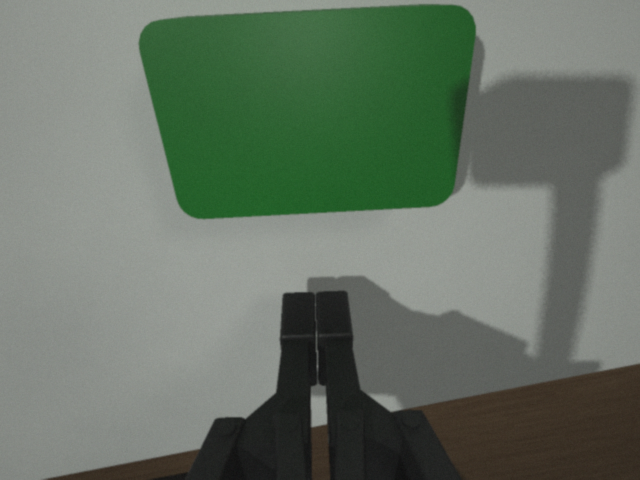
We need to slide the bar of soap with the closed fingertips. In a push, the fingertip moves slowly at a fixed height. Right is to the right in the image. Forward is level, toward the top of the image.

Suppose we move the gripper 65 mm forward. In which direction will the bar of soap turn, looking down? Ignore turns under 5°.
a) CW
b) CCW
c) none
c

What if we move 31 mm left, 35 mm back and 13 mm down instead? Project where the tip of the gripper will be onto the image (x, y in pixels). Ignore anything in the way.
(243, 358)

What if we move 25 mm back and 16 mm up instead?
(317, 400)
